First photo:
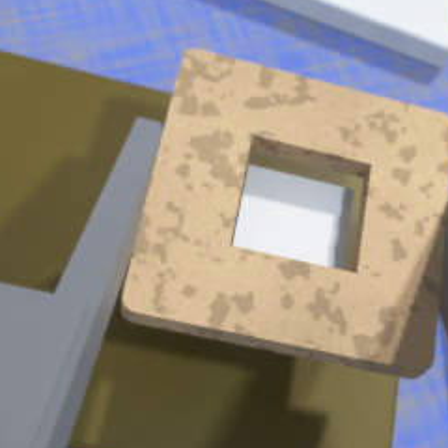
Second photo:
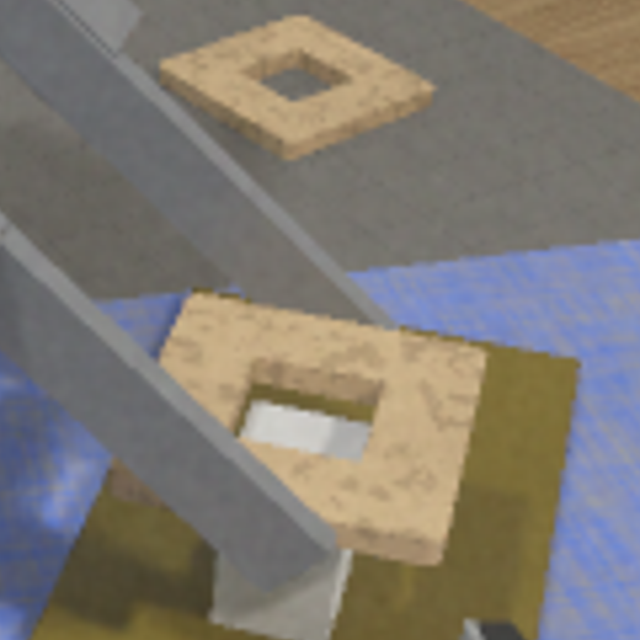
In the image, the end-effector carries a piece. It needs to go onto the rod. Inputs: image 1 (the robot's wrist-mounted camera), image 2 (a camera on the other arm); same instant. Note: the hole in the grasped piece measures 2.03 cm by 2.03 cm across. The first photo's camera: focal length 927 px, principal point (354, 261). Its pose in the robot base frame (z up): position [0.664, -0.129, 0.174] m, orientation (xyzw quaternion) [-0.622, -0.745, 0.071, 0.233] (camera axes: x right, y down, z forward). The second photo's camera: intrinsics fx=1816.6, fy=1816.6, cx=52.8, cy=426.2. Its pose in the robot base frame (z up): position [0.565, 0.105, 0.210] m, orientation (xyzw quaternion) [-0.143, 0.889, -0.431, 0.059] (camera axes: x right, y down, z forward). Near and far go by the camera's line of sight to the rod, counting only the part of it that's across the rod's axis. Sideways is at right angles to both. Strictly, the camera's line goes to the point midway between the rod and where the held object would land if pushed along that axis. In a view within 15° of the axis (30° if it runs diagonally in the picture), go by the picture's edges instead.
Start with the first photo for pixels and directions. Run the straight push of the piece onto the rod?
Yes. It's lined up and straight, so slide it straight on.

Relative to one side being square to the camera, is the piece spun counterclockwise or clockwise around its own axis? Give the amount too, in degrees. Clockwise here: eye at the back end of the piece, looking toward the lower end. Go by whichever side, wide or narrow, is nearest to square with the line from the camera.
Counterclockwise, 14°
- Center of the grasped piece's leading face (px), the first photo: (297, 216)
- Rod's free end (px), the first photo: (293, 224)
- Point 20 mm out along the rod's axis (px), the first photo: (320, 166)
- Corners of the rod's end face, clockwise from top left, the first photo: (248, 164), (354, 189), (340, 287), (229, 262)
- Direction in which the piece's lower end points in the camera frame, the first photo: [-0.26, 0.40, 0.88]
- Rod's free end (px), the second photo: (300, 448)
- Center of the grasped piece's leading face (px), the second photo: (302, 432)
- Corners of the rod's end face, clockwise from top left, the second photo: (253, 400), (371, 424), (349, 499), (225, 473)
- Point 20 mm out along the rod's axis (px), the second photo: (314, 341)
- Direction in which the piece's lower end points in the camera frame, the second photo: [-0.02, 0.78, 0.62]
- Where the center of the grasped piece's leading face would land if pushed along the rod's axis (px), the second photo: (300, 448)
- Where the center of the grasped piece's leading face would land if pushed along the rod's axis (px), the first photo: (294, 224)
